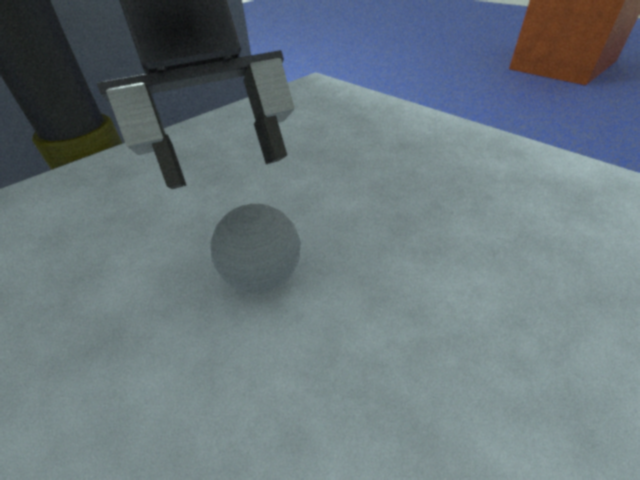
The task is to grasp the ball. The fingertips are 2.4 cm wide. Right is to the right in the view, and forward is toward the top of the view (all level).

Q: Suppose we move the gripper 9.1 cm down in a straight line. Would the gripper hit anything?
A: Yes.
